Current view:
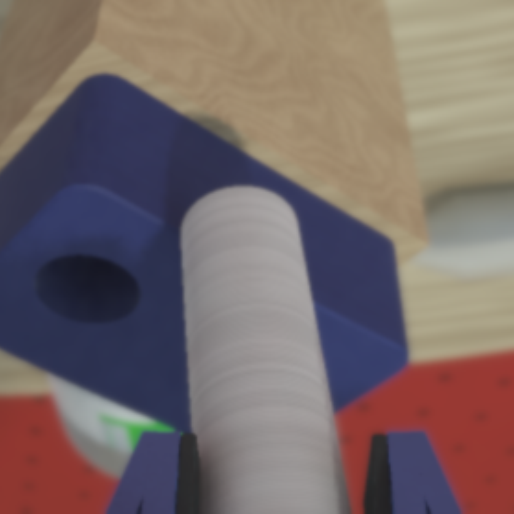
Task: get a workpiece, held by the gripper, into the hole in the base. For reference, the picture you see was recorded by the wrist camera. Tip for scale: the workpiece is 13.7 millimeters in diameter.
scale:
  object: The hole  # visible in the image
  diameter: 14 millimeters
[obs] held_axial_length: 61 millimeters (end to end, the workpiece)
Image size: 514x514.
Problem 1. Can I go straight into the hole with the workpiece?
Not yet. Tilt the workpiece's back end 4° to the left and 6° further from the camera, pivoting on its tip. Shift the workpiece 0.0181 m to the left and 0.0166 m further from the camera. Then guide it straight in.
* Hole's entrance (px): (87, 290)
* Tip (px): (239, 231)
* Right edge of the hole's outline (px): (140, 295)
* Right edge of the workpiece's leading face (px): (296, 233)
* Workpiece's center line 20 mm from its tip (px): (254, 357)
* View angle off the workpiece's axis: 41°
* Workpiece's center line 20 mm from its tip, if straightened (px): (238, 369)
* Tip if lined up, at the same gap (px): (85, 305)
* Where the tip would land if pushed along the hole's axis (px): (239, 216)
